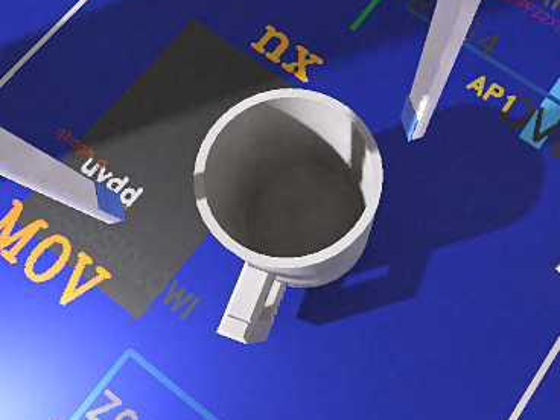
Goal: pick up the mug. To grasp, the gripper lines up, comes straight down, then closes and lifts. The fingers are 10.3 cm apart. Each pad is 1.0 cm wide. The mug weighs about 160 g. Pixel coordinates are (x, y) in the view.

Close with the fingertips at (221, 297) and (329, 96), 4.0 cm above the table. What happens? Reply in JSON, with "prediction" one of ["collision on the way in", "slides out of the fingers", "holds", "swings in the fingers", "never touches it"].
{"prediction": "holds"}
